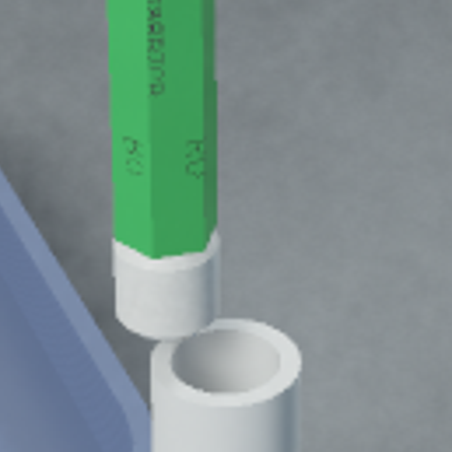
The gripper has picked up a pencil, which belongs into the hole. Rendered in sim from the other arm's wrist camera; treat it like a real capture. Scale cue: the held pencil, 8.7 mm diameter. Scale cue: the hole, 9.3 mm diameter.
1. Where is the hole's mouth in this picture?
(225, 361)

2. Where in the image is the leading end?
(168, 317)

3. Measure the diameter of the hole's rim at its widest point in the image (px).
110 px

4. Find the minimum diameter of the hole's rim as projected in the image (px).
65 px

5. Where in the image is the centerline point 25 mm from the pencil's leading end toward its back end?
(163, 56)

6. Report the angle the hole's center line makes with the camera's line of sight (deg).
54°

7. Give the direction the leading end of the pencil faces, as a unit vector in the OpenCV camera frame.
[-0.01, 0.87, 0.50]

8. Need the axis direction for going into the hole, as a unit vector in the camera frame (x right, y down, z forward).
[-0.01, 0.87, 0.50]

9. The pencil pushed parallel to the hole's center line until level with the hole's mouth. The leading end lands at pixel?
(168, 337)

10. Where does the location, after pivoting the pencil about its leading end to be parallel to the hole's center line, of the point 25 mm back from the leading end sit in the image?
(163, 57)

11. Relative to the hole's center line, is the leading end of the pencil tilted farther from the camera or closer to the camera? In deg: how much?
0°

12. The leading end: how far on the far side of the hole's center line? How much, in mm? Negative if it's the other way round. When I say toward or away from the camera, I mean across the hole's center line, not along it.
+3

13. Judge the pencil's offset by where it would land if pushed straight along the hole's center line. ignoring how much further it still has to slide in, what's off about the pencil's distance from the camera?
it's too far

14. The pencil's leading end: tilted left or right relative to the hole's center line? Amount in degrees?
0°
